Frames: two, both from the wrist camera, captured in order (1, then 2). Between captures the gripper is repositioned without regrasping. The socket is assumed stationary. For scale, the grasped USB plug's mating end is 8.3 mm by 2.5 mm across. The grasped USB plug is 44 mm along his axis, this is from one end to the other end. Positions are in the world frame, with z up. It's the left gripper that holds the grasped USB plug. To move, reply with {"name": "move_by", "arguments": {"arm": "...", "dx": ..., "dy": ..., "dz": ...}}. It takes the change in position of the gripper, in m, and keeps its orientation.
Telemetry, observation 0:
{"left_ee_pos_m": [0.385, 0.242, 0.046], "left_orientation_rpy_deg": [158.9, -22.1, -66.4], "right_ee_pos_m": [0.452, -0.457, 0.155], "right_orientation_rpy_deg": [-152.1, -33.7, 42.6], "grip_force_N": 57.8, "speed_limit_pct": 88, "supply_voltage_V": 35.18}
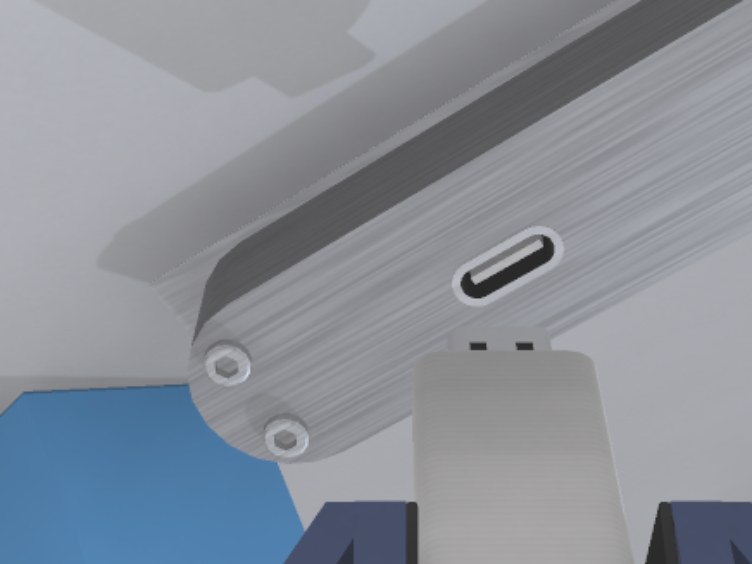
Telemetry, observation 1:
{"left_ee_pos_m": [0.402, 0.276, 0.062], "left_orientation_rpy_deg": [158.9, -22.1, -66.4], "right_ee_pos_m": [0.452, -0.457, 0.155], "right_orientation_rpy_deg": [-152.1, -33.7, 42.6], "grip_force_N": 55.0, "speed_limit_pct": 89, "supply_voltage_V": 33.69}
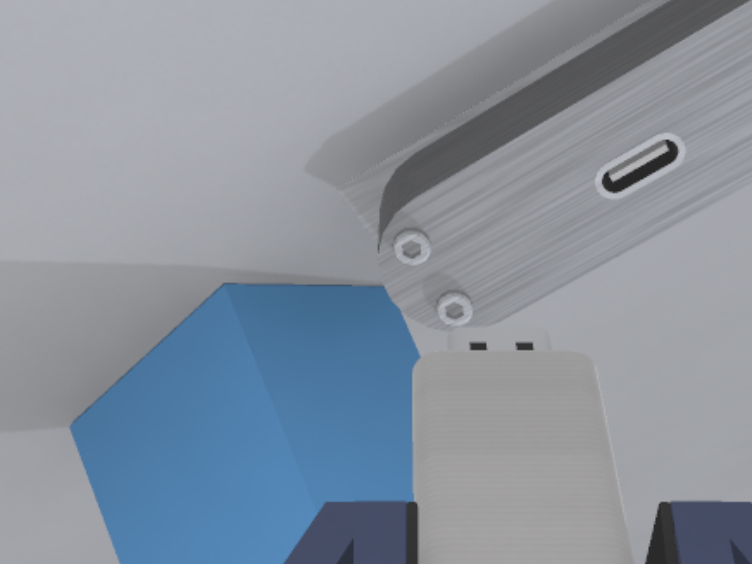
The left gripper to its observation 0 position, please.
{"name": "move_by", "arguments": {"arm": "left", "dx": -0.017, "dy": -0.034, "dz": -0.016}}
